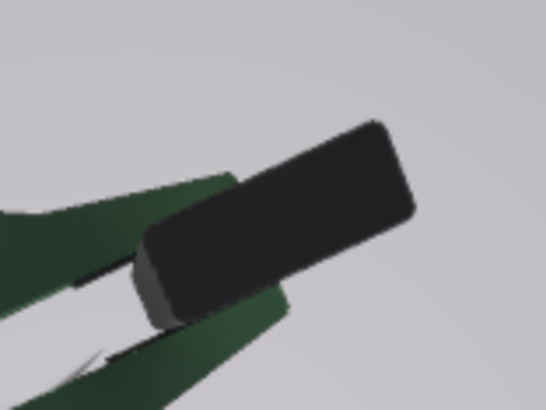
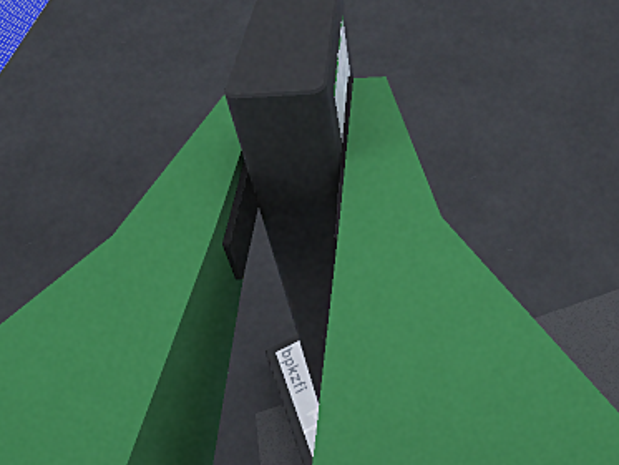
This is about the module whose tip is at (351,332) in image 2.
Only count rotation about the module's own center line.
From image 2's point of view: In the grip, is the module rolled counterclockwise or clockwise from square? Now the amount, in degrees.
0.0°

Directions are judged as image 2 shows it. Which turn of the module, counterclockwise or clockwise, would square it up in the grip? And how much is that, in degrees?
0.0°

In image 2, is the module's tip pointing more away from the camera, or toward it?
away
